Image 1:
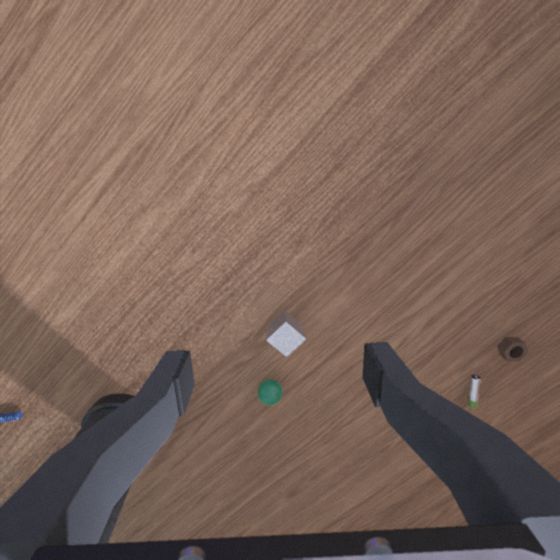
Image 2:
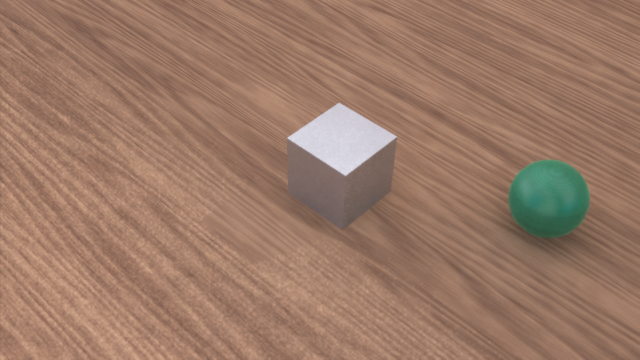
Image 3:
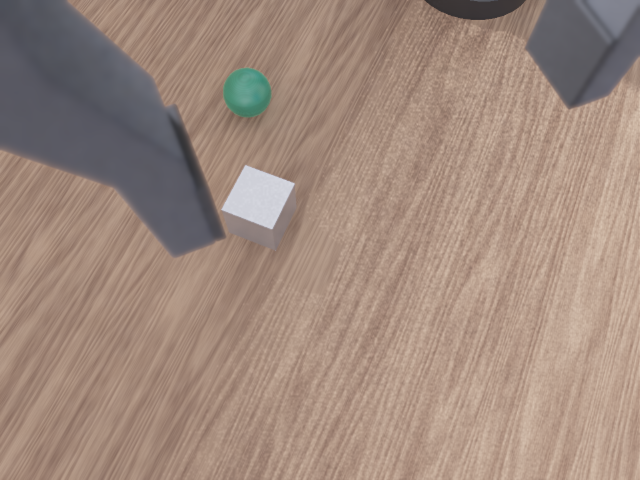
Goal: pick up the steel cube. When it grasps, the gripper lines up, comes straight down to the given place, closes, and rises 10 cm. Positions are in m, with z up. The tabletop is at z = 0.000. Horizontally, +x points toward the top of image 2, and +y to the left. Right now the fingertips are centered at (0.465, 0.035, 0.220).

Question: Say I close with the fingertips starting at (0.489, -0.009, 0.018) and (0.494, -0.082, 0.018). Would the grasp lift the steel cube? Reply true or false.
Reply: false
